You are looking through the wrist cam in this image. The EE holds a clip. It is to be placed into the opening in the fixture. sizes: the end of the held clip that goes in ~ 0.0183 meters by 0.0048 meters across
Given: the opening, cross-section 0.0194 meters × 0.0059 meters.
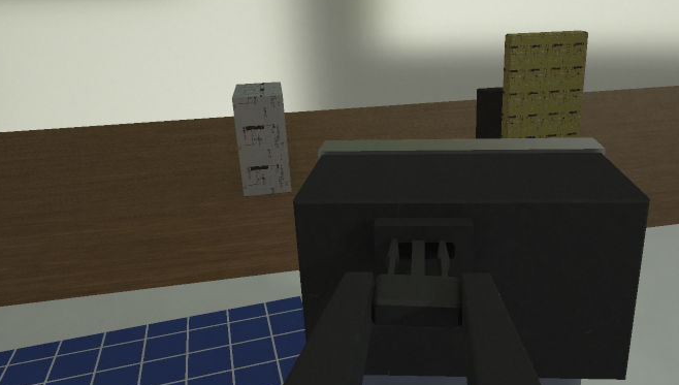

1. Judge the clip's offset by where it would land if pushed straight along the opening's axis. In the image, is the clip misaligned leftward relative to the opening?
Yes

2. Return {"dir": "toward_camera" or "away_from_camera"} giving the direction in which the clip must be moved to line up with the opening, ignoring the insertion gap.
{"dir": "away_from_camera"}

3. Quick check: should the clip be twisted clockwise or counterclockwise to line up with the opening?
counterclockwise

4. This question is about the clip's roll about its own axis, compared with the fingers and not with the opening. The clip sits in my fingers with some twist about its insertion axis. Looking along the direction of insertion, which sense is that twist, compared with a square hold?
Clockwise
